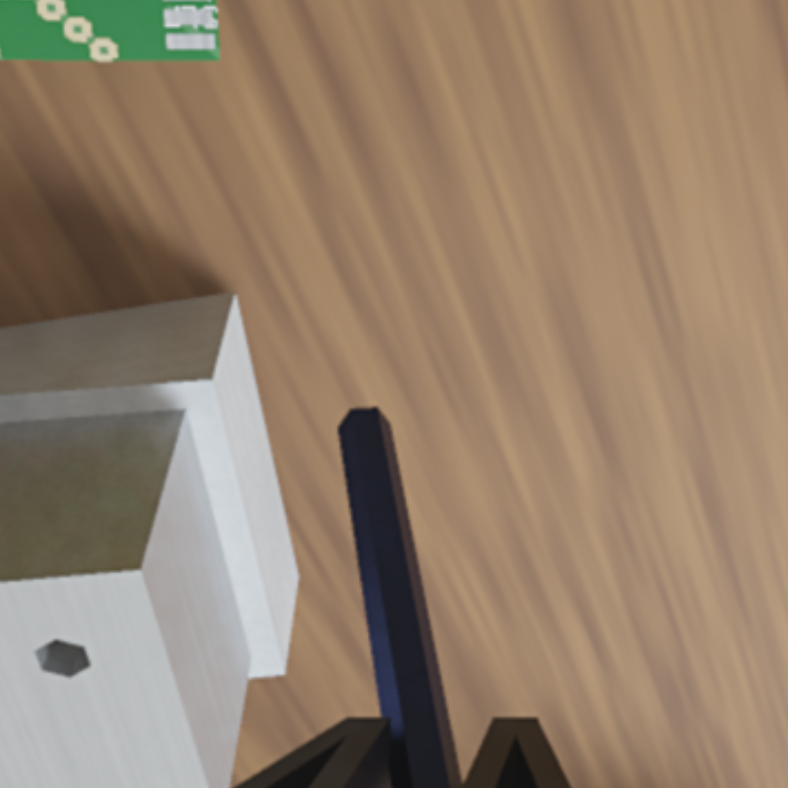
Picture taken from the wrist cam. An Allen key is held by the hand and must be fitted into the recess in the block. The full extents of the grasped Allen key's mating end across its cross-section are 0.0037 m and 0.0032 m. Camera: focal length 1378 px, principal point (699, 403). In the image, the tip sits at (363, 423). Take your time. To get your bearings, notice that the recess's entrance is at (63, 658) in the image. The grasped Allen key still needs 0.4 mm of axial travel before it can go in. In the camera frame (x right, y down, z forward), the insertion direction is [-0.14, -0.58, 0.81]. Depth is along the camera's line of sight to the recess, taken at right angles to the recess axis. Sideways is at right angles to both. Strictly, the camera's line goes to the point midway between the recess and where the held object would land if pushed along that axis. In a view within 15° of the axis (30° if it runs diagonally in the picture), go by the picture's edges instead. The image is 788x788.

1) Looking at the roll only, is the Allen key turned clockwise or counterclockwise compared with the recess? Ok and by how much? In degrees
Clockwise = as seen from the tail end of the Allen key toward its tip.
Counterclockwise, 22°
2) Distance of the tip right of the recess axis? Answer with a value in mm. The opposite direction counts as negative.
+16.6
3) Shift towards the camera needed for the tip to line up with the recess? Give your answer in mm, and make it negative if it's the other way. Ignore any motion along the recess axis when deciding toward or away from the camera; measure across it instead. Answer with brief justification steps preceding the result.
Tip at (363, 423), recess at (63, 658)
Gap along the axis ≈ 0.4 mm
Pushed straight in, it lands at (364, 420)
Its miss has a component of 286.4 px towards the camera
Scale that way ≈ 10.43 px/mm
Offset = 286.4 / 10.43 = 27.5 mm
Answer: -27.5
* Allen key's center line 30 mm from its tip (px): (424, 770)
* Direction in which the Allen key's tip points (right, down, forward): [-0.29, -0.60, 0.74]
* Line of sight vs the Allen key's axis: 38°
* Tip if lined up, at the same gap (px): (61, 662)
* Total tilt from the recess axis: 10°
